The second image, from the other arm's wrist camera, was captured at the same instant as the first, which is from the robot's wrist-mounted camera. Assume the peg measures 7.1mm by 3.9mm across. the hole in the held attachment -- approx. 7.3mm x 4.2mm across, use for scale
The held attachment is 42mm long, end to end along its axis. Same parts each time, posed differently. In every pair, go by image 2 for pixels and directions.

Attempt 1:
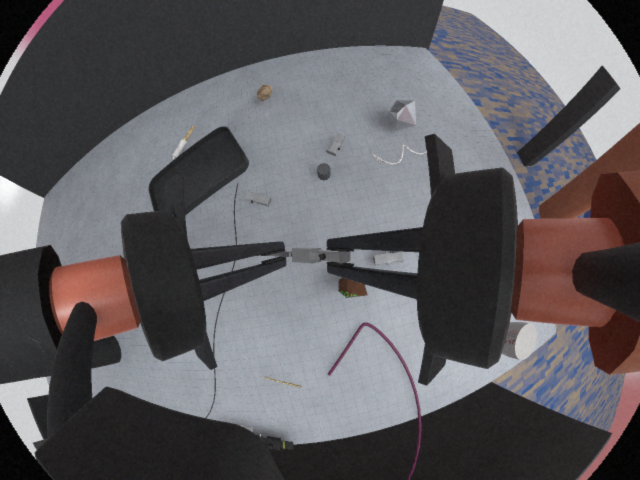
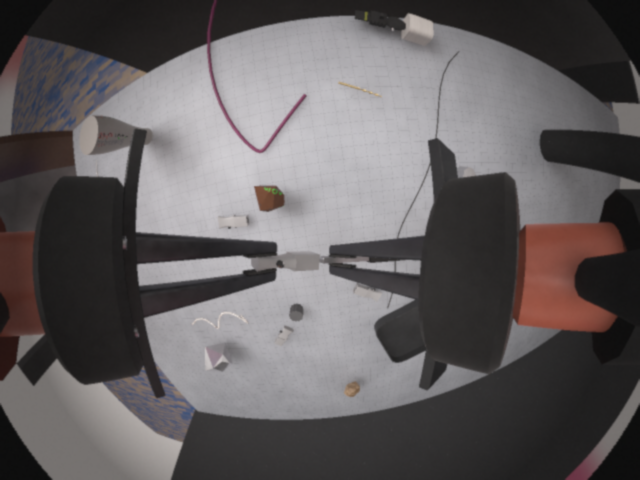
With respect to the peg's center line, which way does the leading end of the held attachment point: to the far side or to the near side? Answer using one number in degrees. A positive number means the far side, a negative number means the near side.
0
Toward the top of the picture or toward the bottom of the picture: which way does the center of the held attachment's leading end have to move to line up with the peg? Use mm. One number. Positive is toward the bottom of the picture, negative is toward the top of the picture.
0.0
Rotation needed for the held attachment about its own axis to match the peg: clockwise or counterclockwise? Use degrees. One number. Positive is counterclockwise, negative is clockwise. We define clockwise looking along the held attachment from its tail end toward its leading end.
0
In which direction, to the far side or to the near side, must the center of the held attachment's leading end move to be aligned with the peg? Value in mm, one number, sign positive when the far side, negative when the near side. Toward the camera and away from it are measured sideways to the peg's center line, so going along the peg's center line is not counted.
0.0
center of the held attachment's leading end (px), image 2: [314, 260]
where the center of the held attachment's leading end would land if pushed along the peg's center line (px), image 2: [319, 260]
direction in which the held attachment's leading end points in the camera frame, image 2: [0.85, 0.01, 0.52]
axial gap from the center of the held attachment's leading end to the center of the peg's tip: 4.3 mm

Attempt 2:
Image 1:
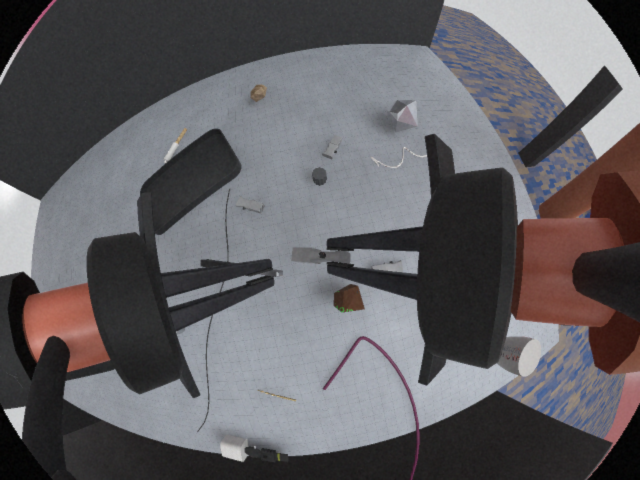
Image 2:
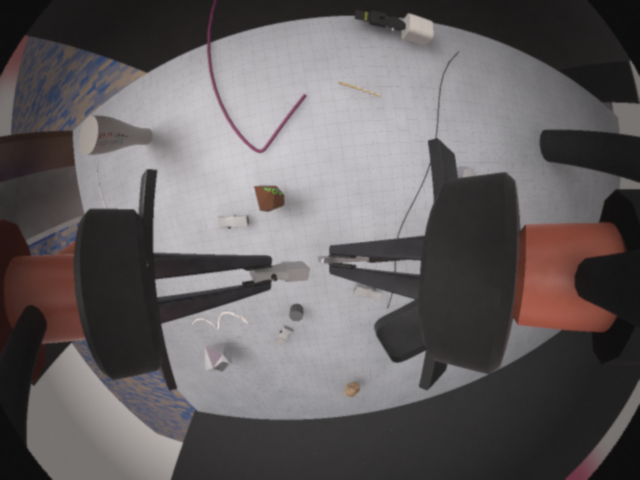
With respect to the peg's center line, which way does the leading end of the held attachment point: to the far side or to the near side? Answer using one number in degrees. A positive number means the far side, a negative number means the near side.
0
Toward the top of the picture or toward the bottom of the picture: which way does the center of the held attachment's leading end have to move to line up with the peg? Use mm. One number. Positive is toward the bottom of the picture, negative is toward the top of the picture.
-7.1
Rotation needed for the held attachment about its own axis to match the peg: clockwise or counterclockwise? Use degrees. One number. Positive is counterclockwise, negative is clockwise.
12
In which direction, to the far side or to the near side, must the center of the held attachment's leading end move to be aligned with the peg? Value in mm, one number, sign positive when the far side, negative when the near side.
-21.6
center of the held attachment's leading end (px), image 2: [305, 270]
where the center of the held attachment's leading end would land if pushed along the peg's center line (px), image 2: [305, 270]
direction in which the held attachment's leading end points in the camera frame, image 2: [0.85, 0.01, 0.52]
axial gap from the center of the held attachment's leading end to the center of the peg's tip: 0.5 mm

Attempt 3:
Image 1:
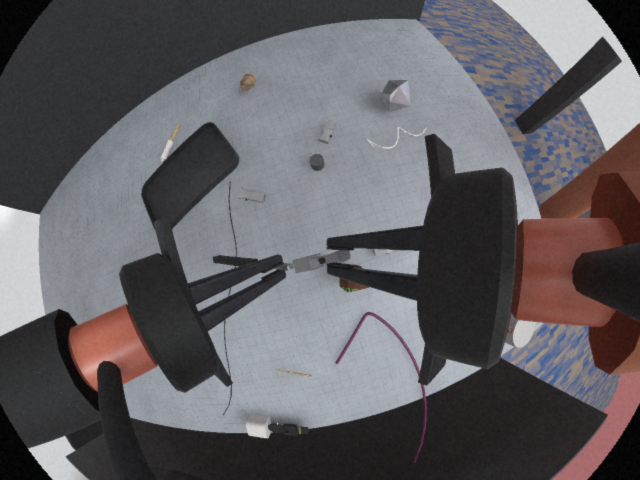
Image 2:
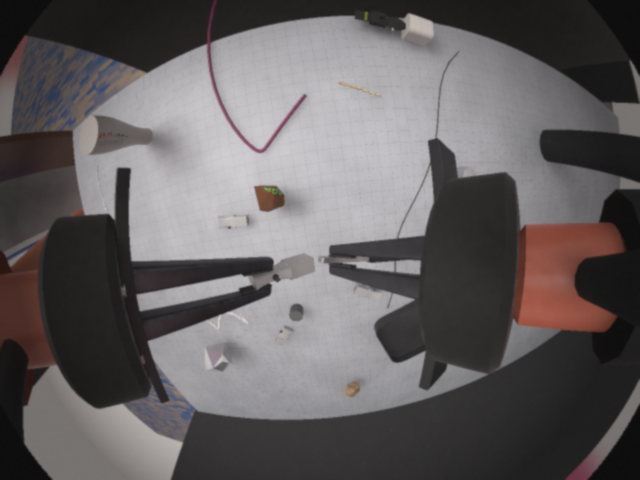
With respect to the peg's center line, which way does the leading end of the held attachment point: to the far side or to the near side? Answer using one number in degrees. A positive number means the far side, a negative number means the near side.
-2
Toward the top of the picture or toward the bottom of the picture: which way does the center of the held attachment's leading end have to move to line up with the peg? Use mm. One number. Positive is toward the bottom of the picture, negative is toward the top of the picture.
-1.2
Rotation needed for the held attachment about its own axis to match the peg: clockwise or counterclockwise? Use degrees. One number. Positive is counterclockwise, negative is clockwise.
3
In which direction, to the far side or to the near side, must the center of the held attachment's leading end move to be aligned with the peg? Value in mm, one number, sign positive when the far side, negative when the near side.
-2.3
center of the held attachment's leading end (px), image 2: [309, 262]
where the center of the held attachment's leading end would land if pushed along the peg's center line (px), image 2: [318, 261]
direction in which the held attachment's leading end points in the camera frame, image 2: [0.83, -0.23, 0.50]
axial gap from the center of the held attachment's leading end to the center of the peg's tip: 6.9 mm

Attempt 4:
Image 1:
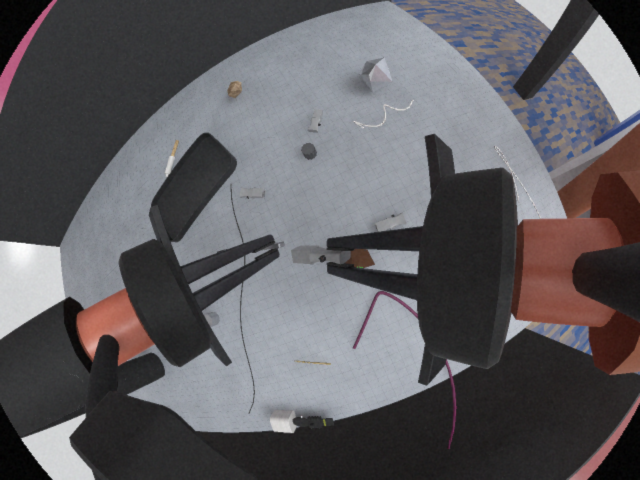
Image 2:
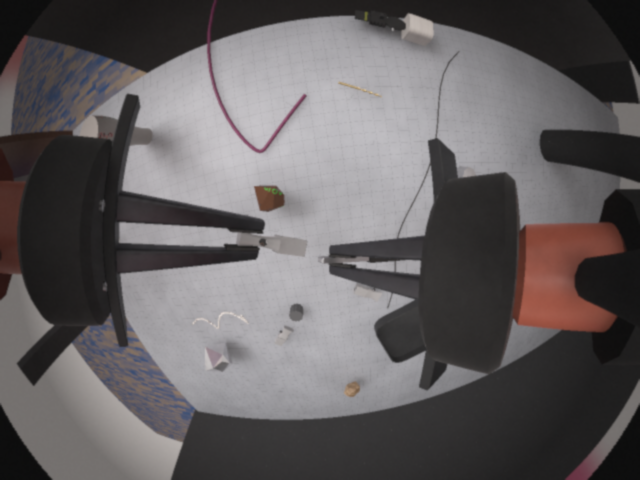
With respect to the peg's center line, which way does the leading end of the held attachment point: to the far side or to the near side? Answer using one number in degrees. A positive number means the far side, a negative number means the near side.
-3
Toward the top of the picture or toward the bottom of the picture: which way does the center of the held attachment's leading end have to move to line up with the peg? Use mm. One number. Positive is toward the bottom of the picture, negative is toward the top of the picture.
8.7
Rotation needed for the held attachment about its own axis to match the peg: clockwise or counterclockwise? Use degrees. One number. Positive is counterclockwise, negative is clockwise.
-1
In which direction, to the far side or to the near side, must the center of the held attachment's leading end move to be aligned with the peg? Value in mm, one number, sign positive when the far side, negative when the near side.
2.2
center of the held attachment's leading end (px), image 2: [302, 247]
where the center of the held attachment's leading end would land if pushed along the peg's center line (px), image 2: [321, 247]
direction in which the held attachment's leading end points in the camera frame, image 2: [0.87, 0.15, 0.46]
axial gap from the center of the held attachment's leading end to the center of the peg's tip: 14.7 mm

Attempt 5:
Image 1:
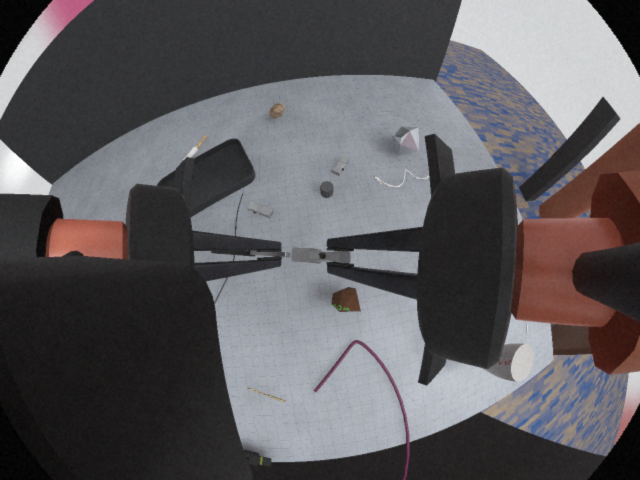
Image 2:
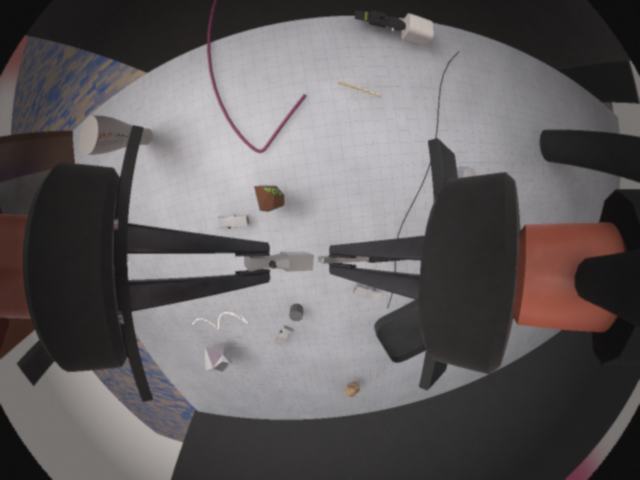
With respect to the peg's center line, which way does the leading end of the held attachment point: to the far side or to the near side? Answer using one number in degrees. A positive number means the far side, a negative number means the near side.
0
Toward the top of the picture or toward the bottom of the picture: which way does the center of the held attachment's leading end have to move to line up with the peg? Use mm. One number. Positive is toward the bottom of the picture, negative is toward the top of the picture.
0.0
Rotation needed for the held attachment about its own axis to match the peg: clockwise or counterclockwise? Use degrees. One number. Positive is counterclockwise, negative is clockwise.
0
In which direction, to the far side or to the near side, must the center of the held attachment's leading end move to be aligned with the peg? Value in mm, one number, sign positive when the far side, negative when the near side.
0.1
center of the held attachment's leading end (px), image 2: [308, 260]
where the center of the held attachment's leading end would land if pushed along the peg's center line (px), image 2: [319, 260]
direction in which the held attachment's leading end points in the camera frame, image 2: [0.85, 0.01, 0.52]
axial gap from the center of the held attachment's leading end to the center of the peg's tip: 8.9 mm

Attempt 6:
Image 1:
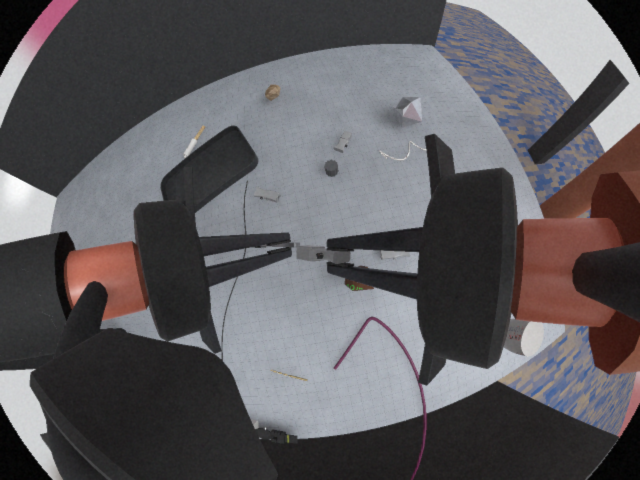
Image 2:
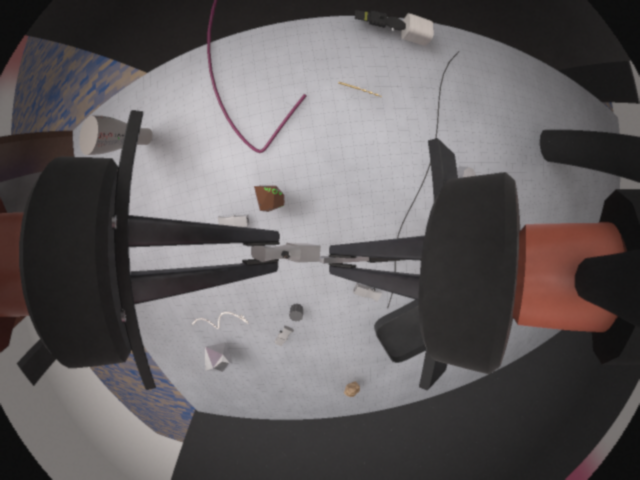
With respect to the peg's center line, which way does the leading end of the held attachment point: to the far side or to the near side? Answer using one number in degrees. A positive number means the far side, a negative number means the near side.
12
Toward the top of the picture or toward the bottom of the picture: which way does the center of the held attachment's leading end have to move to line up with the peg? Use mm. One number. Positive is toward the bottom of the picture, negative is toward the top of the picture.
5.5
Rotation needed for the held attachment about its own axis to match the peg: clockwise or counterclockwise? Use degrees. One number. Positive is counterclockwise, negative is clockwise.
0
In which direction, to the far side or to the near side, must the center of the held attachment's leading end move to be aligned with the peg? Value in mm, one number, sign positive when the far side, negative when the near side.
1.3
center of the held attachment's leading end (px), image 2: [313, 252]
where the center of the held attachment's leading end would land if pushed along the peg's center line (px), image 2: [320, 252]
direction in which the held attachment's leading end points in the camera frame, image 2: [0.73, 0.03, 0.68]
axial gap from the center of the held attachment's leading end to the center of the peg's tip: 5.7 mm
